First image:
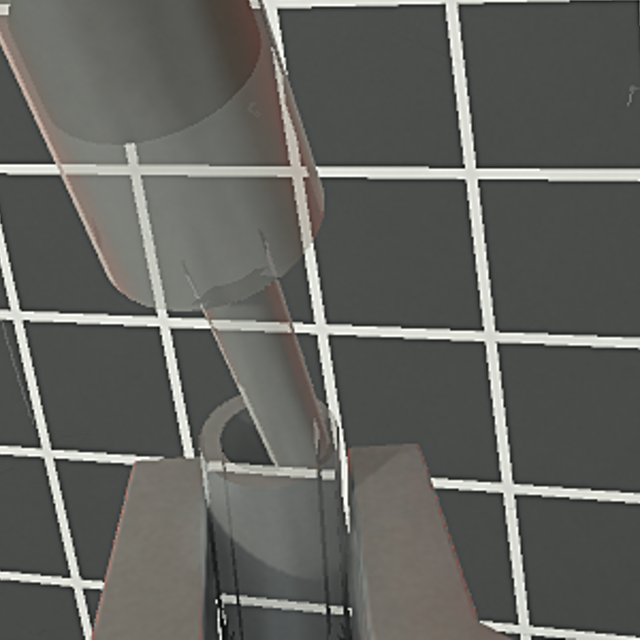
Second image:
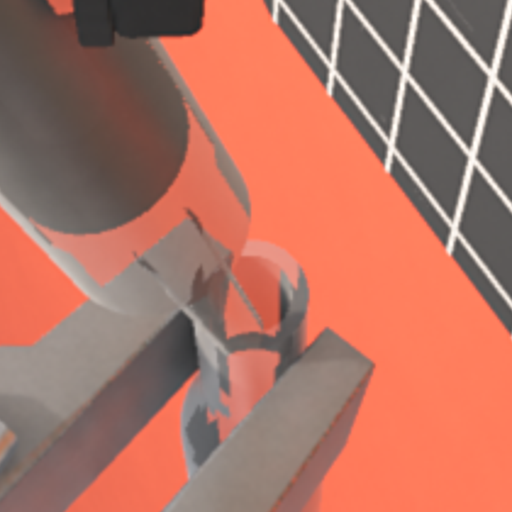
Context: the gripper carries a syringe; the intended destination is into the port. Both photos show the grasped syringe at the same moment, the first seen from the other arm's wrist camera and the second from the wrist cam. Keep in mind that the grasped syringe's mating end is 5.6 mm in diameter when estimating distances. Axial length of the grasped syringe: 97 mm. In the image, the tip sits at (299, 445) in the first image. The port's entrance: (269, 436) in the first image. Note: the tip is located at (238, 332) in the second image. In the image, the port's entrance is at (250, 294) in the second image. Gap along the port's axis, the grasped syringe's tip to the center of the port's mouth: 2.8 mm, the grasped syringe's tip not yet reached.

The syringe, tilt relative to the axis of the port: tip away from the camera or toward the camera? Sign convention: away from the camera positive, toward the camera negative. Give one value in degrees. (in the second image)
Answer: -1
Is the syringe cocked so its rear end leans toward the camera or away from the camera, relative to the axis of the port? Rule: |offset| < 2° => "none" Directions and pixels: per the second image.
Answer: none
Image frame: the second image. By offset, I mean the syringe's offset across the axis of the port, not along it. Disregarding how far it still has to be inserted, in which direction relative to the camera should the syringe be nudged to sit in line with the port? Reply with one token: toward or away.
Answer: away
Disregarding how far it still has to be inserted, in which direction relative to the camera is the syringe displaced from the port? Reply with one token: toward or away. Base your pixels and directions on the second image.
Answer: toward
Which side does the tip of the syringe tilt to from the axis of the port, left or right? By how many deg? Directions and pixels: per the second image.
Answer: right, 14°
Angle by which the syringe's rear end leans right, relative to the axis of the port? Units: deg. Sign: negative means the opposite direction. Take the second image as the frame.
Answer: -14
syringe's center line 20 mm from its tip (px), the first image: (228, 263)
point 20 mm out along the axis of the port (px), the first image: (251, 223)
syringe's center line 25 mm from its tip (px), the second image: (151, 217)
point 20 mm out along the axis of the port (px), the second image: (247, 200)
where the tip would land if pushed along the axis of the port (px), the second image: (239, 343)
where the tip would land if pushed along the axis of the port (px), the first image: (301, 474)
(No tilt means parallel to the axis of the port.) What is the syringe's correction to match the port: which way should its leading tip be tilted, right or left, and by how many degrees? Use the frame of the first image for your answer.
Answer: Left, 11 degrees
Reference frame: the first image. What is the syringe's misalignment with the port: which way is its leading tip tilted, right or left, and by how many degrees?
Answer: Right, 11 degrees
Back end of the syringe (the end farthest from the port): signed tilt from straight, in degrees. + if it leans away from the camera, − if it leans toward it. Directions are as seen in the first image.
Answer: -9°
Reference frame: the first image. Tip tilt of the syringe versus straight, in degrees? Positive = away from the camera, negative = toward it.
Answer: +9°
